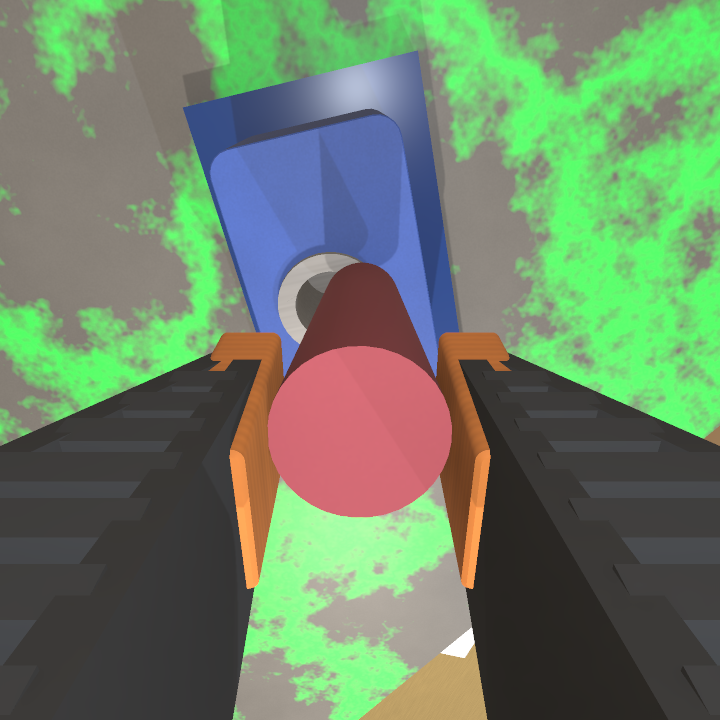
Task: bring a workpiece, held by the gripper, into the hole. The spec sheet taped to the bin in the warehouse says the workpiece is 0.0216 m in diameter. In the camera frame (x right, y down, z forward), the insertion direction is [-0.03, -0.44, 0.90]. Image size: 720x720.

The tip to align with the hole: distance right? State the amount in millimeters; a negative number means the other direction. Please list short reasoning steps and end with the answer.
Tip at (361, 299), hole at (331, 306)
Gap along the axis ≈ 9.1 mm
Pushed straight in, it lands at (361, 289)
Its miss has a component of 30.0 px right
Scale that way ≈ 3.23 px/mm
Offset = 30.0 / 3.23 = 9.3 mm
=> -9.3

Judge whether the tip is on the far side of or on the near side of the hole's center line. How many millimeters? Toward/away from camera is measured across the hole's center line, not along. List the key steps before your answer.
Tip at (361, 299), hole at (331, 306)
Gap along the axis ≈ 9.1 mm
Pushed straight in, it lands at (361, 289)
Its miss has a component of 16.2 px to the near side
Scale that way ≈ 3.06 px/mm
Offset = 16.2 / 3.06 = 5.3 mm
=> Near side, 5.3 mm

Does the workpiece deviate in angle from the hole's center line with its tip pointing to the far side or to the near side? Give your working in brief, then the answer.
If it were straight, the workpiece would be seen about 20° from end-on
It's seen about 9° from end-on
Its rear end leans 20 - 9 = 11° to the near side, so its tip points to the far side
=> Far side

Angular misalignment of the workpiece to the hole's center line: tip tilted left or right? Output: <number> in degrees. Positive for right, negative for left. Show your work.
Tip at (361, 299)
50 mm back along its center line: (361, 338)
If it were straight, that would be at (369, 380)
The difference has a component of 7.9 px left
At about 4.8 px/mm, that's 7.9 / 4.8 = 1.6 mm
Its rear end leans asin(1.6 / 50) = 2° that way, so its tip points right
=> 2
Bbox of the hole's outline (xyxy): [295, 271, 366, 338]
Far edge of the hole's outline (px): (332, 338)
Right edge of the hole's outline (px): (366, 305)
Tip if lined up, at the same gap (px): (330, 317)
